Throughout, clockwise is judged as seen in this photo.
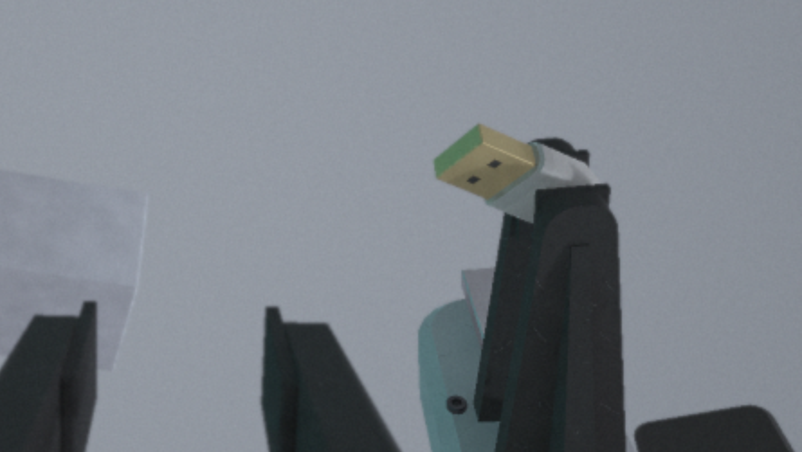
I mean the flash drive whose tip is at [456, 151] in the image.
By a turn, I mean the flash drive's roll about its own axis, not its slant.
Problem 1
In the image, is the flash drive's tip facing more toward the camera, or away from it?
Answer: Toward
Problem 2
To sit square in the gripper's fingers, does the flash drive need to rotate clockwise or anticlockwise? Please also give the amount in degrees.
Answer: 17° anticlockwise
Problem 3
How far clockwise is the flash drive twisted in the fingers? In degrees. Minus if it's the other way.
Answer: 17
